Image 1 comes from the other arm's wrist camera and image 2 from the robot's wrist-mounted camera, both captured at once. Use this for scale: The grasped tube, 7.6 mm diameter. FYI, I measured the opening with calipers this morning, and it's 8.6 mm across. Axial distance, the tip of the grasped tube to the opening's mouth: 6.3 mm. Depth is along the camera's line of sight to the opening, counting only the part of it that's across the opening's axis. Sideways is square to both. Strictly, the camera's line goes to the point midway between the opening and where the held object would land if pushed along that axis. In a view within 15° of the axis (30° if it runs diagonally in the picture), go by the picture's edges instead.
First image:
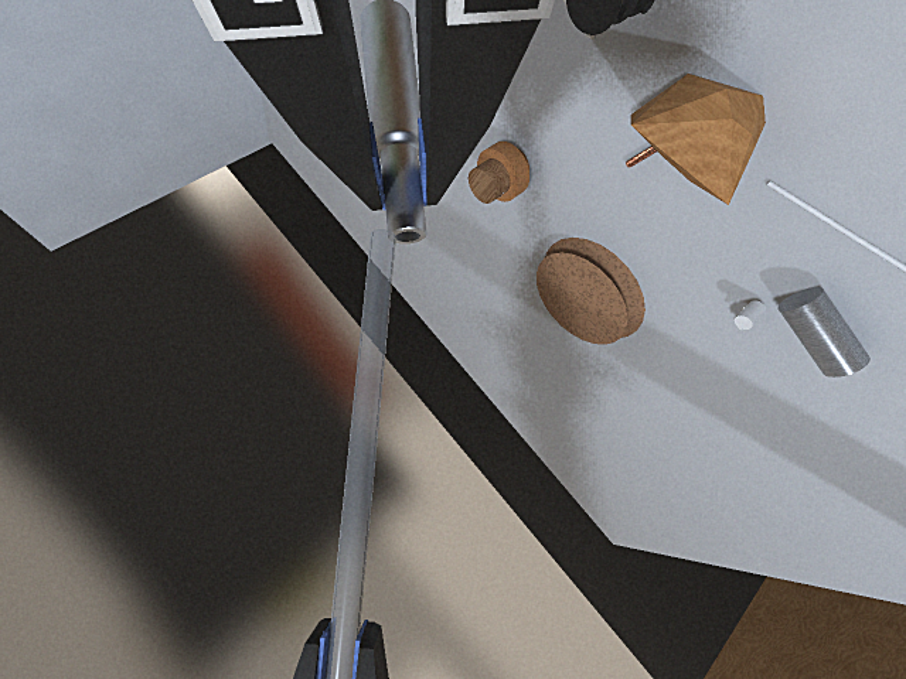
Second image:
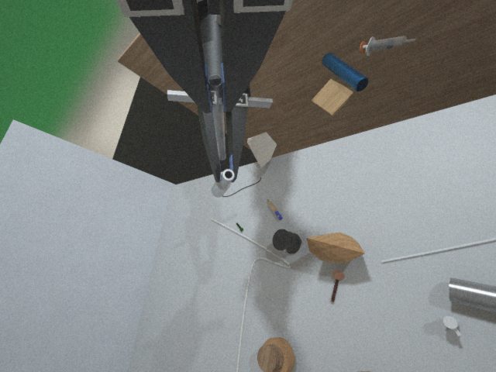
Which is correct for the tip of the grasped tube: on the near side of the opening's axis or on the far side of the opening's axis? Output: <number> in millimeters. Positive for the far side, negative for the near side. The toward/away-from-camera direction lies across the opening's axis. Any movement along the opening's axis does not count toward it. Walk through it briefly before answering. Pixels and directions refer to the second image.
The second image: tip at (222, 157), opening at (228, 174)
The first image: tip at (383, 234), opening at (407, 236)
Let g be the gap along the axis, d the offset away from the second image's camera, and s the offset to the right in the second image
s ≈ -15.0 mm
In the second image it looks 12.1 mm out along the axis: 0.32 g + 0.95 d + 0.08 s = 12.1
In the first image it looks -1.3 mm out along the axis: 0.92 g - 0.35 d + 0.19 s = -1.3
Solving: g = 6.2 mm, d = 11.9 mm
Answer: 11.9
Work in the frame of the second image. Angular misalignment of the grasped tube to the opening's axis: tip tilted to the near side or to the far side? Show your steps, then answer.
Tip at (222, 157)
50 mm back along its center line: (220, 138)
If it were straight, that would be at (230, 138)
The difference has a component of 4.8 px to the near side
At about 1.04 px/mm, that's 4.8 / 1.04 = 4.6 mm
Its rear end leans asin(4.6 / 50) = 5° that way, so its tip points to the far side
Answer: Far side
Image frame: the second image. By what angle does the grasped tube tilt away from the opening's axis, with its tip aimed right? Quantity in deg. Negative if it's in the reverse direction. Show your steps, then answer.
Tip at (222, 157)
50 mm back along its center line: (220, 138)
If it were straight, that would be at (230, 138)
The difference has a component of 8.7 px left
At about 1.15 px/mm, that's 8.7 / 1.15 = 7.6 mm
Its rear end leans asin(7.6 / 50) = 9° that way, so its tip points right
Answer: 9
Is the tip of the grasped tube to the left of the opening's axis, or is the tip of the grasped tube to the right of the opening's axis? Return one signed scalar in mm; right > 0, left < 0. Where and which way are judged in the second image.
-15.0
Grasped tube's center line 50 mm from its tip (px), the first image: (367, 401)
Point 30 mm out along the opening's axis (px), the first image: (416, 321)
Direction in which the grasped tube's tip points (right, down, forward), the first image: [0.07, -0.98, 0.18]
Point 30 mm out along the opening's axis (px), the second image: (233, 166)
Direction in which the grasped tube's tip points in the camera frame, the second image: [-0.05, 0.21, 0.98]
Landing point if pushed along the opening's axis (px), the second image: (221, 158)
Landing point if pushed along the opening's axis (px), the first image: (381, 215)
